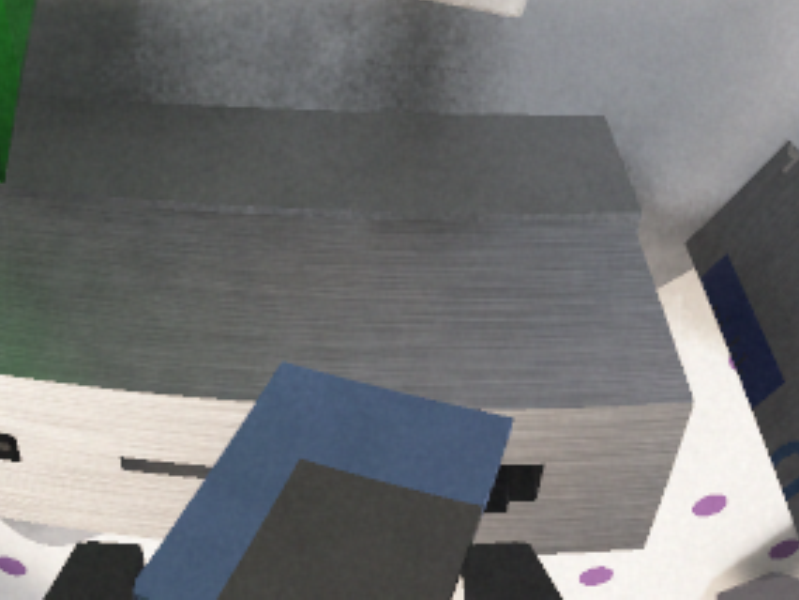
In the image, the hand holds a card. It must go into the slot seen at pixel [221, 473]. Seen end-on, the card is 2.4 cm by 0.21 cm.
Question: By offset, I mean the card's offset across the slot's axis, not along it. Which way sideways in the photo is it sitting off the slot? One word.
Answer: right
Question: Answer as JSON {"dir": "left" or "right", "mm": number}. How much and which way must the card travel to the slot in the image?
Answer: {"dir": "left", "mm": 17.6}
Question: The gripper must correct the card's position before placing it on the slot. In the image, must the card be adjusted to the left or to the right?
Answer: To the left
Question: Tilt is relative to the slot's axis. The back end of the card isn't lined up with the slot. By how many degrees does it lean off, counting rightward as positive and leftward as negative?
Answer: -18°
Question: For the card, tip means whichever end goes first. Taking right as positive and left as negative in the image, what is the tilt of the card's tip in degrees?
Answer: 18°
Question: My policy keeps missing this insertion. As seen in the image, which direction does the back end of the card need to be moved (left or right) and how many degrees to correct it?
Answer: Right, 18 degrees
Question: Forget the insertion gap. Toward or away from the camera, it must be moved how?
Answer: Away from the camera
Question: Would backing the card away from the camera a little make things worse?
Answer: No
